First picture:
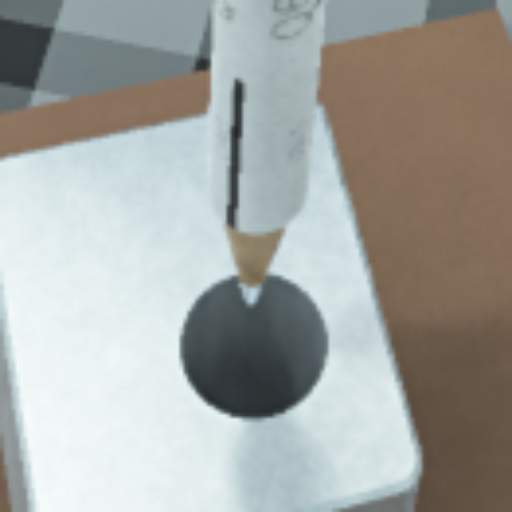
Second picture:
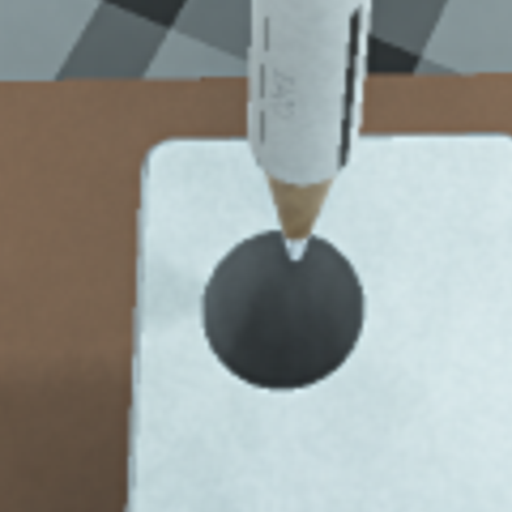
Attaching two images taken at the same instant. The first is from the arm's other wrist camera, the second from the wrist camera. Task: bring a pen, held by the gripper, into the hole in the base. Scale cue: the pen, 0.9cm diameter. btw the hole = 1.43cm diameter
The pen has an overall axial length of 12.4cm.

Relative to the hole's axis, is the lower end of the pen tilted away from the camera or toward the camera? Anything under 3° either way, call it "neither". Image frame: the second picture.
neither
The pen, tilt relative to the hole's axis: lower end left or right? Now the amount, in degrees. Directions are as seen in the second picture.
0°
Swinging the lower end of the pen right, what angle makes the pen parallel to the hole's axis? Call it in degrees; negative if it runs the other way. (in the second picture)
0
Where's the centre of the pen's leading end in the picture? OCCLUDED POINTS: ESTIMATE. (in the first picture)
(250, 300)
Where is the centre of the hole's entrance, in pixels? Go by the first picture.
(254, 343)
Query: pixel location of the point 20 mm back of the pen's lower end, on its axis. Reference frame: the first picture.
(257, 186)
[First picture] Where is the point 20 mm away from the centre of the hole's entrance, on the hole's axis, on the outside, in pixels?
(261, 236)
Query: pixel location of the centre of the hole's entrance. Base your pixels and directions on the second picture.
(283, 307)
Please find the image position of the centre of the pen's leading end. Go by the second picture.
(294, 256)
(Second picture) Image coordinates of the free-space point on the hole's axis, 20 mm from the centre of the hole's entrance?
(290, 191)
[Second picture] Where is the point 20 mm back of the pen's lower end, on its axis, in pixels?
(303, 133)
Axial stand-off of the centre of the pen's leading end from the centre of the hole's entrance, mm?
9.0 mm
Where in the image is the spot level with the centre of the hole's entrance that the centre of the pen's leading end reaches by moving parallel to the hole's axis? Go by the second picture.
(291, 306)
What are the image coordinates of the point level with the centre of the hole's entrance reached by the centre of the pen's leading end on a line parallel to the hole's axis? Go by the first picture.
(247, 346)
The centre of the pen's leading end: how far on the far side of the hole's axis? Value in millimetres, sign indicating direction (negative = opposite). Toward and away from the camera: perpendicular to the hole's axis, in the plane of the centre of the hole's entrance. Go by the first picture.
-0.3
